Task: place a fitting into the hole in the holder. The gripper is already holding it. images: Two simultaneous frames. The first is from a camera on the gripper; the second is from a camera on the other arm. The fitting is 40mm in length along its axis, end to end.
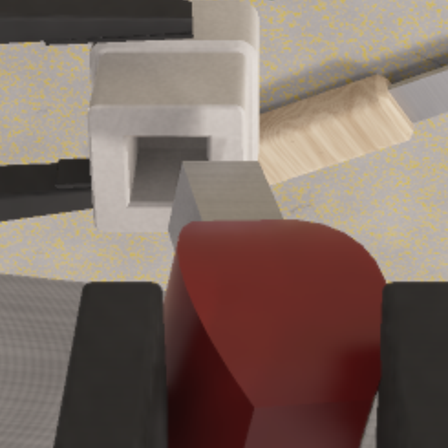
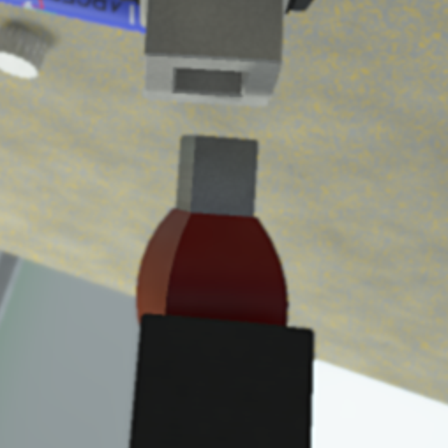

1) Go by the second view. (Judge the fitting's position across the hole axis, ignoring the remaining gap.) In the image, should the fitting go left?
Yes

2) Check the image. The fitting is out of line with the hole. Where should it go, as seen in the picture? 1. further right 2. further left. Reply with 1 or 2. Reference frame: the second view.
2

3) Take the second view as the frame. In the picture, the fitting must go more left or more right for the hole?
More left

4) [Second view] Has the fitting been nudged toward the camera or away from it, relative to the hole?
Away from it

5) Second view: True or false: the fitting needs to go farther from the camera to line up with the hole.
False

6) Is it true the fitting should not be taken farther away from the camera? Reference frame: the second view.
Yes

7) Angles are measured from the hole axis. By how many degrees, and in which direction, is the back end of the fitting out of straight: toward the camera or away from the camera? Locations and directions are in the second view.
16°, away from the camera

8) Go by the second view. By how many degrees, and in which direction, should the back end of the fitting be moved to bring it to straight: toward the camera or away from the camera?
16°, toward the camera

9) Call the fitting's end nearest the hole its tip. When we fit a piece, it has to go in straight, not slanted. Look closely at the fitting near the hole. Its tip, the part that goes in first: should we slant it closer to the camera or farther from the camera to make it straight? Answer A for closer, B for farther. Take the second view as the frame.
B
